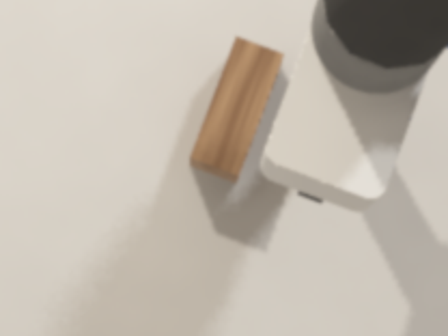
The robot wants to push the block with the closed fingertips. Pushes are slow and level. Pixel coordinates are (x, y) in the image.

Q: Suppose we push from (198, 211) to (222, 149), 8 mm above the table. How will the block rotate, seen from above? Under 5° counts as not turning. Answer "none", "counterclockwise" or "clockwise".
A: none

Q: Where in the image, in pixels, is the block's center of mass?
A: (236, 110)
